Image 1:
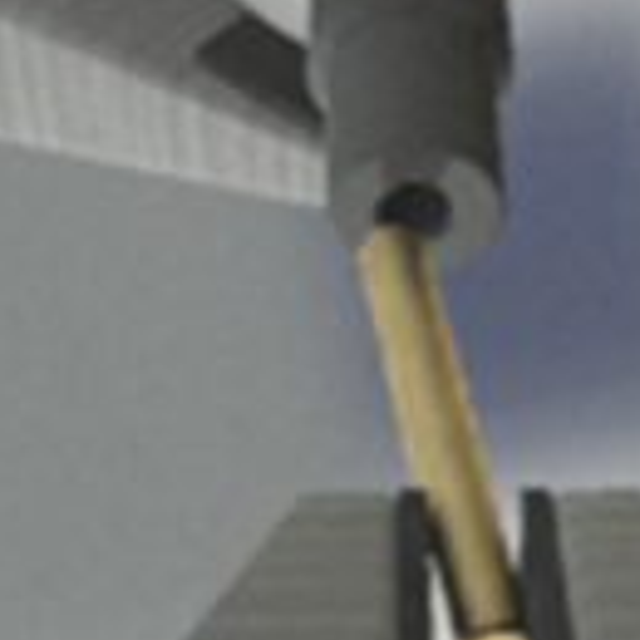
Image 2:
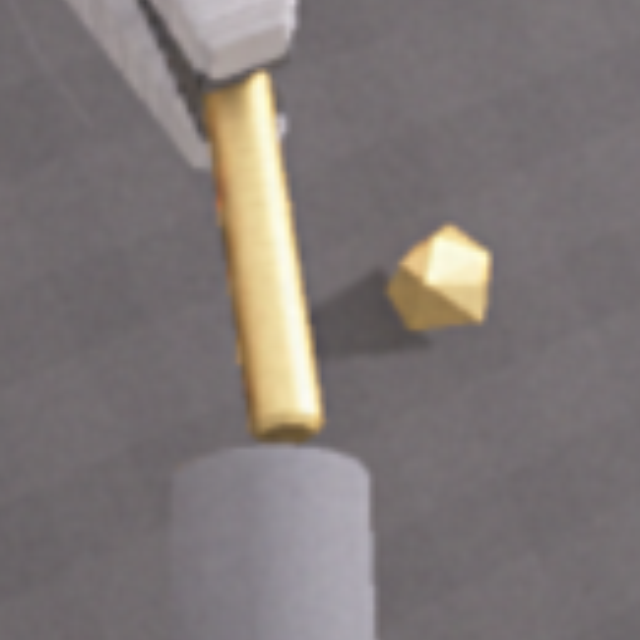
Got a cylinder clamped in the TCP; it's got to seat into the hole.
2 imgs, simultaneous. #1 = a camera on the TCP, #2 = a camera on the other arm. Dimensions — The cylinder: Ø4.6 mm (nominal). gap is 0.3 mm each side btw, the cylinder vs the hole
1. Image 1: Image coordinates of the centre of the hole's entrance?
(415, 213)
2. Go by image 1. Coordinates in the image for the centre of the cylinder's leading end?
(390, 246)
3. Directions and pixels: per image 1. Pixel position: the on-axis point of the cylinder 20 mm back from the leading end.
(443, 448)
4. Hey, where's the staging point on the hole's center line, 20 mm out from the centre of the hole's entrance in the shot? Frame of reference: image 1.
(422, 434)
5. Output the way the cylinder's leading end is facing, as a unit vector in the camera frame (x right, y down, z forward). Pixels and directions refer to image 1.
[-0.18, -0.64, 0.75]
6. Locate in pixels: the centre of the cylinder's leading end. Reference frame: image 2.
(286, 435)
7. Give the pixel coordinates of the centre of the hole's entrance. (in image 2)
(267, 474)
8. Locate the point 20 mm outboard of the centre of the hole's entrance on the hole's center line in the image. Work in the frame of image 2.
(259, 188)
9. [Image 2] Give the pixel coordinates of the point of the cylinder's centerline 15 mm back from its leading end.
(256, 235)
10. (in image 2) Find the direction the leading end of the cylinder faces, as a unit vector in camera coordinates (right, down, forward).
[0.11, 0.90, -0.42]
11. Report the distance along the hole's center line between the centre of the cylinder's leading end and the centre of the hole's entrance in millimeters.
2.0 mm
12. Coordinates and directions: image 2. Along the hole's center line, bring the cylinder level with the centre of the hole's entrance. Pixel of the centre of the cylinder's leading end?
(288, 465)
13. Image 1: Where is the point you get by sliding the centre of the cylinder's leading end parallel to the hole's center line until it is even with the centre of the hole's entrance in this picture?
(390, 225)
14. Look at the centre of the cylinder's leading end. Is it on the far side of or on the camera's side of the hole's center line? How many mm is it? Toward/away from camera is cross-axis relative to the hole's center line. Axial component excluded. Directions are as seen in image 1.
1.2 mm to the far side
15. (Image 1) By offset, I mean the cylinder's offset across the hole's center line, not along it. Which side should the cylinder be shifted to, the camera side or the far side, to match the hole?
The camera side, 1.2 mm.
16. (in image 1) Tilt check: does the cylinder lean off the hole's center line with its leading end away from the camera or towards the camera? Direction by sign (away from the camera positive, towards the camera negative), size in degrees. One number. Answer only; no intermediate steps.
5
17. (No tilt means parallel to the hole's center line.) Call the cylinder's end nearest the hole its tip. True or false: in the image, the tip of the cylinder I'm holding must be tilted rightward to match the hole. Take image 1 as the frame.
True
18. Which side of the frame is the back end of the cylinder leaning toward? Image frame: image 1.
Right
